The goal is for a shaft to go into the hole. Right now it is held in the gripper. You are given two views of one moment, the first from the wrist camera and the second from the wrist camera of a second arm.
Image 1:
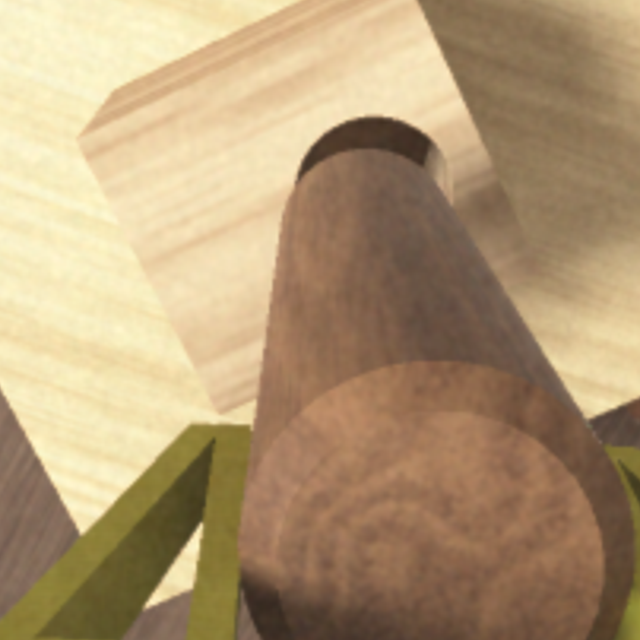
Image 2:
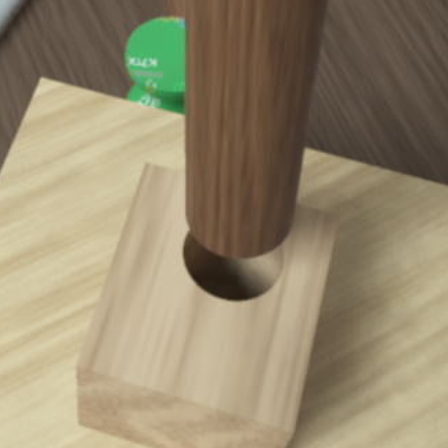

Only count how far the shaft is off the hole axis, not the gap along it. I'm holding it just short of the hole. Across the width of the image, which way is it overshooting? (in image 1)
To the left.
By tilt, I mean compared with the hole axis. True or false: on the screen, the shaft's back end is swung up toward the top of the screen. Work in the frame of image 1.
True
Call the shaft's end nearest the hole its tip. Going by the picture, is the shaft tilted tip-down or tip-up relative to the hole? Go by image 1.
tip-down
